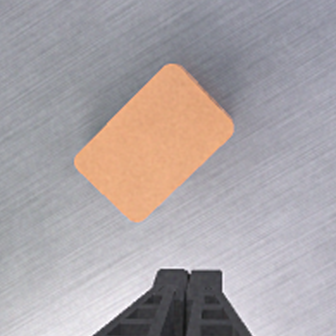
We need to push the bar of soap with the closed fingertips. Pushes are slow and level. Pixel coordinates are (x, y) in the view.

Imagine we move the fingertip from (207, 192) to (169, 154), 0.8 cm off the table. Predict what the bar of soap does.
It slides along with almost no turn.
